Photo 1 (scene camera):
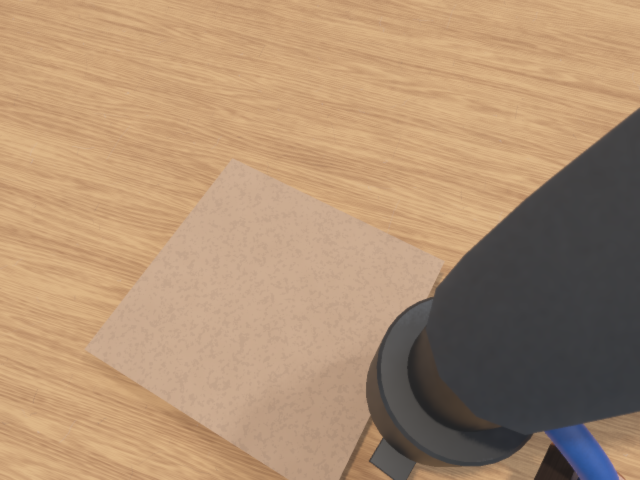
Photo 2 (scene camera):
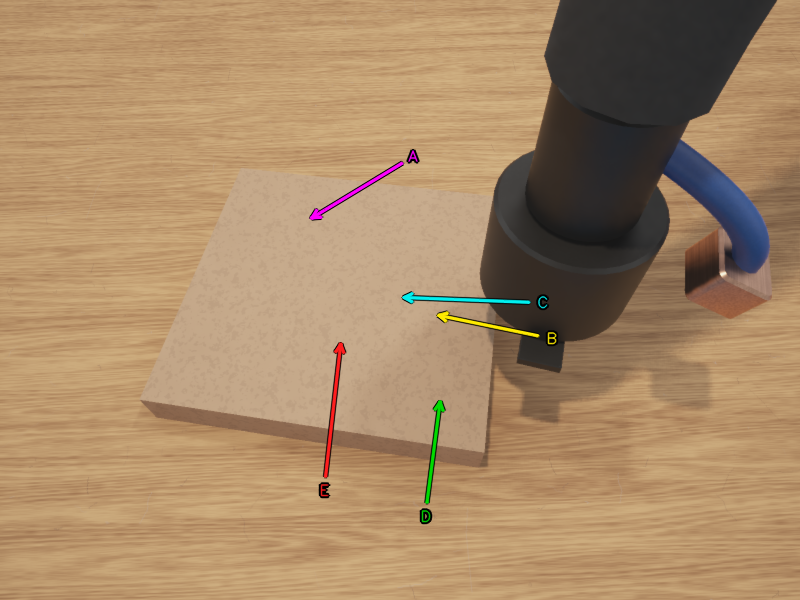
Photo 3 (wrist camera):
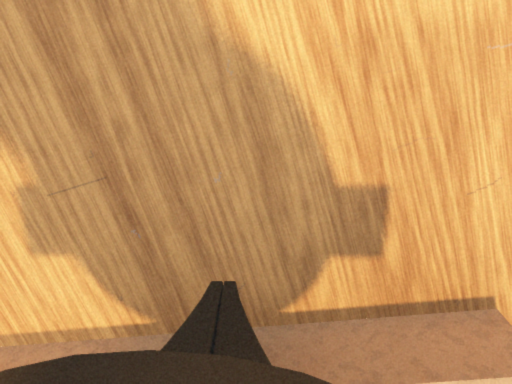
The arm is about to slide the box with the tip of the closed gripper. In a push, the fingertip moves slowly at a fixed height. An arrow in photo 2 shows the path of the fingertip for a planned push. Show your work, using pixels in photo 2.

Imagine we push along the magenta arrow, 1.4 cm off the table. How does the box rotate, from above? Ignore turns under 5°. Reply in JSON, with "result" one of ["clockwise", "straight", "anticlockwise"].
Center of mass: (344, 298)
Path: (401, 163) to (311, 217)
Looking along the push, its line passes 7.4 cm right of the center of mass.
Pushing on the right turns it counterclockwise.
Answer: {"result": "anticlockwise"}
